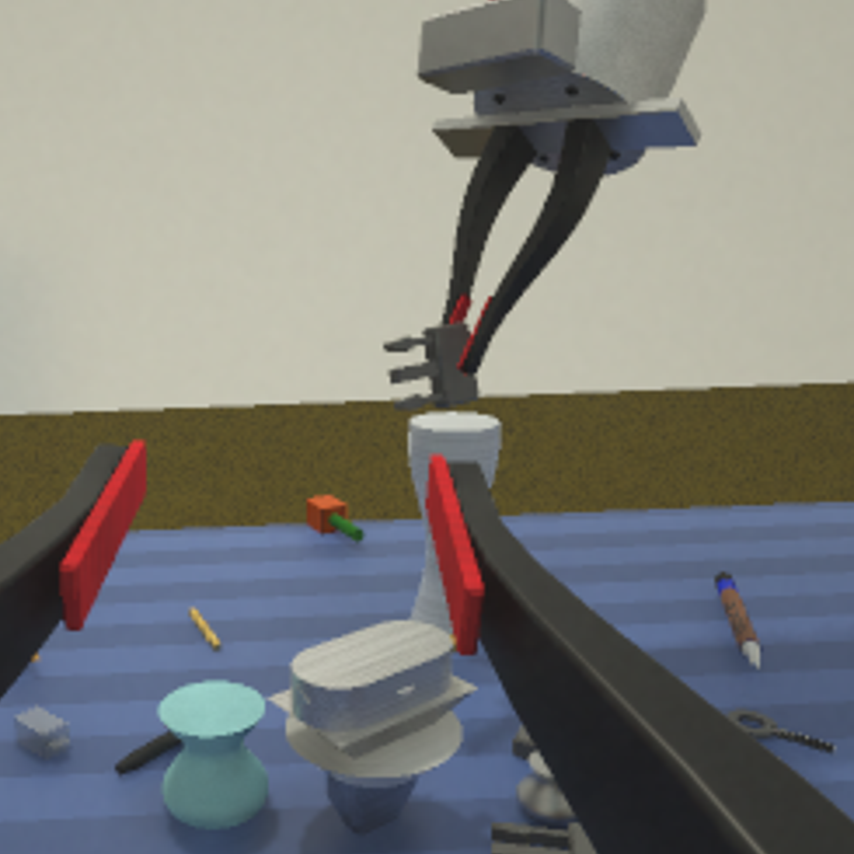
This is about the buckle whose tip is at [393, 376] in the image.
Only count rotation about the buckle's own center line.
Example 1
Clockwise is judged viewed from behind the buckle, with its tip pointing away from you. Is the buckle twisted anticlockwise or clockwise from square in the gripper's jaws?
Clockwise

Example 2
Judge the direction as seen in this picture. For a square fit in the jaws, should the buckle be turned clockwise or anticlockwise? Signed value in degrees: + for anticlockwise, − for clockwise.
-14

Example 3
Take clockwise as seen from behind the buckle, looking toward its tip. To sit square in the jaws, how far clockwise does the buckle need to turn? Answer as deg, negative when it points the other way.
-14
